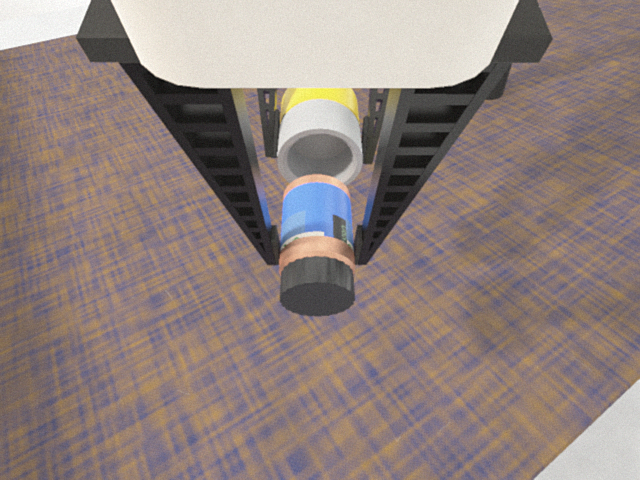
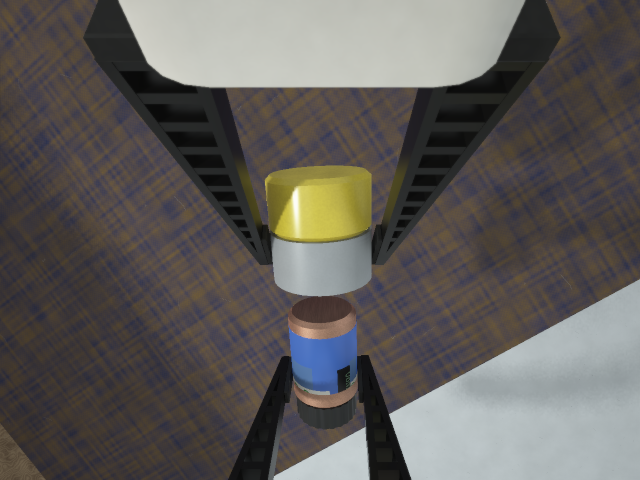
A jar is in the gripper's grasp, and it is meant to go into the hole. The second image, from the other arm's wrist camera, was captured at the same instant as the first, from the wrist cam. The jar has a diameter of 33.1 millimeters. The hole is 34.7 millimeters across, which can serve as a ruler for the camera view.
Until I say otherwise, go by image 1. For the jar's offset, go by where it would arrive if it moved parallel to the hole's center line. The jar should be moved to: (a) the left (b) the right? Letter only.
b
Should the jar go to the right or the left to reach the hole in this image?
The right
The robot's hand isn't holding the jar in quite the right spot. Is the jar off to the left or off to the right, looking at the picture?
It's off to the left.
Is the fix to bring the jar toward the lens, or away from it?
Toward the lens, 3.4 mm.
